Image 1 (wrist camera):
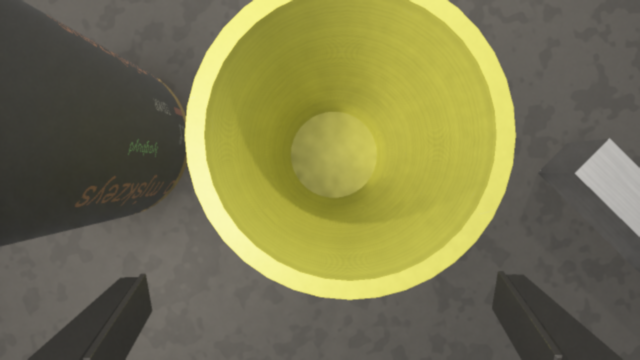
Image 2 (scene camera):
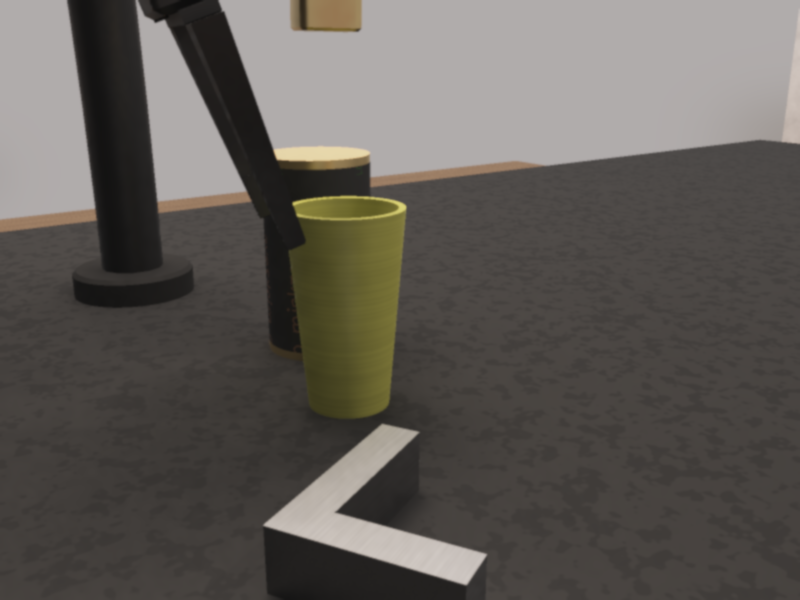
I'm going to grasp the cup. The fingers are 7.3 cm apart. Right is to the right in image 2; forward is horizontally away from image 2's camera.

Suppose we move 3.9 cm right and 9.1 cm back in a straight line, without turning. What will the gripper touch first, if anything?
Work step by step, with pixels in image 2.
Path of the gripper's tip: (281, 229) to (347, 278)
Height above the table: 9.6 cm to 9.6 cm
After 2.8 cm, a finger hits the cup at (289, 221).
Answer: The cup
